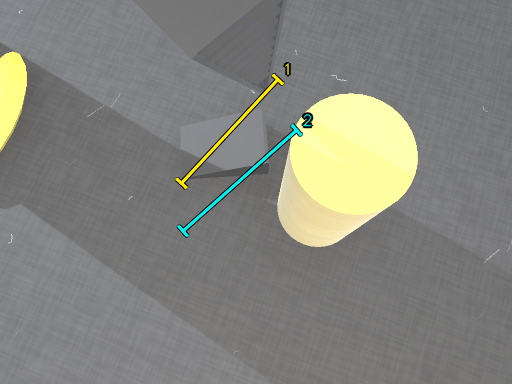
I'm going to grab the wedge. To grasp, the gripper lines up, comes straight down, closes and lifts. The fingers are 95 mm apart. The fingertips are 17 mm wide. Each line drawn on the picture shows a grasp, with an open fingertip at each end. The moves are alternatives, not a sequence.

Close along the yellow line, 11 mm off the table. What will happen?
It slips out of the fingers as they lift.

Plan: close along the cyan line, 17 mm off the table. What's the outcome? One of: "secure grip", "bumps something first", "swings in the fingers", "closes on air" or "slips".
slips
